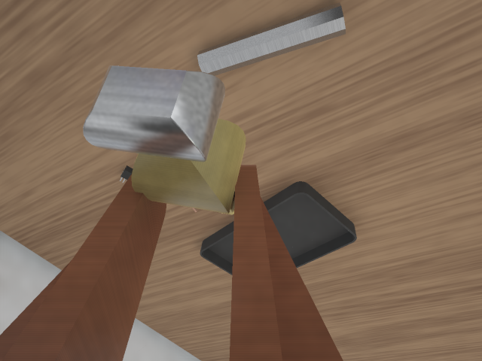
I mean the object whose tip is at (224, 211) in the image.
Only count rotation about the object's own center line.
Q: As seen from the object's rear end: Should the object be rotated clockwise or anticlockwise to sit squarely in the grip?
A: anticlockwise
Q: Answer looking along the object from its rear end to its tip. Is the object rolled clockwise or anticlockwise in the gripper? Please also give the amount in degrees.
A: clockwise, 13°
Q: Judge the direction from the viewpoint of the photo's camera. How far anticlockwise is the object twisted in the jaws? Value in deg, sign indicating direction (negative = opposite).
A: -13
